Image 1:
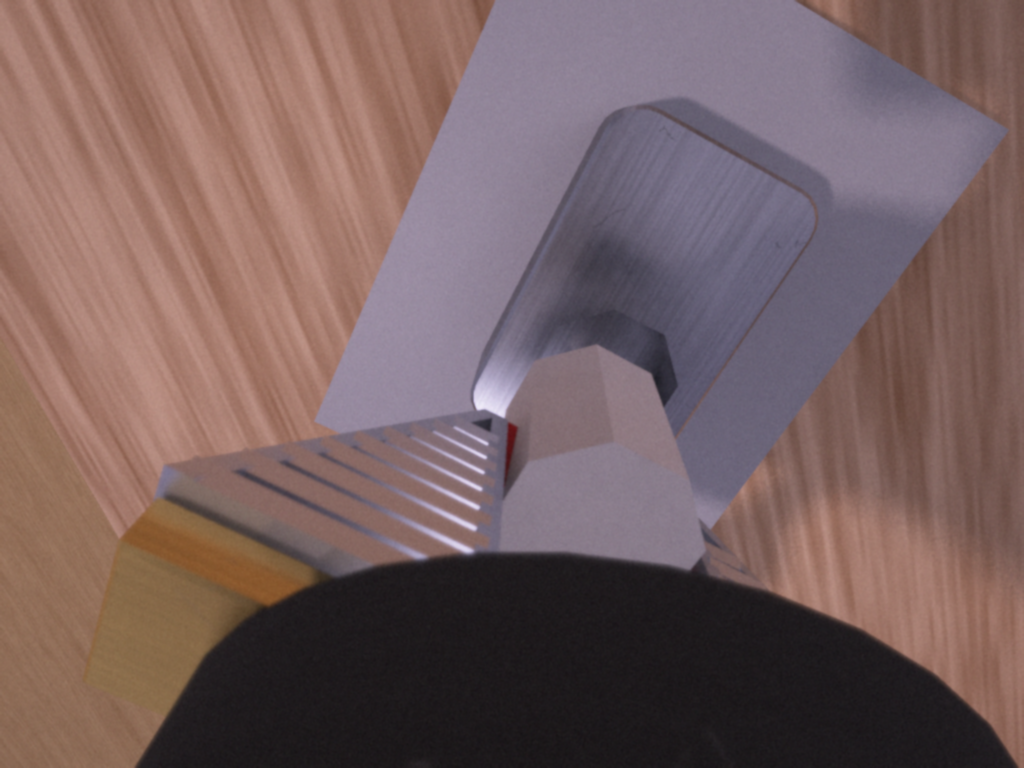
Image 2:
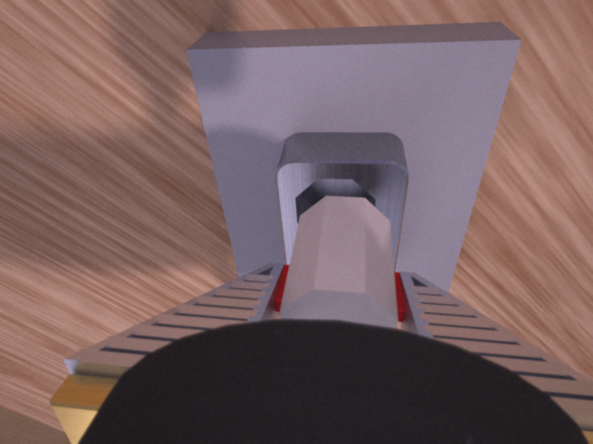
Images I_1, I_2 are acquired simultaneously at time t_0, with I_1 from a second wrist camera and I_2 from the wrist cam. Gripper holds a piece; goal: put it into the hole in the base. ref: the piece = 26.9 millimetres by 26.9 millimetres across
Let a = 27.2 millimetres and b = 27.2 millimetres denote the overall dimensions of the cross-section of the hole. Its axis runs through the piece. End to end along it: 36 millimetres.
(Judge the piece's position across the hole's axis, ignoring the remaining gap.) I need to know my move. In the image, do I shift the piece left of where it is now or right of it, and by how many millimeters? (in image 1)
Right of it, 5 mm

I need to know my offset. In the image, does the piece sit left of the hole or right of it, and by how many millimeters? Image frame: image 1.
Left of it, 5 mm

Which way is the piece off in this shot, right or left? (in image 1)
It's off to the left.

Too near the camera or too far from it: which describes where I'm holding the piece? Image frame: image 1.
Too far from it.

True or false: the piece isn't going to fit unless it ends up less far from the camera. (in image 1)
True
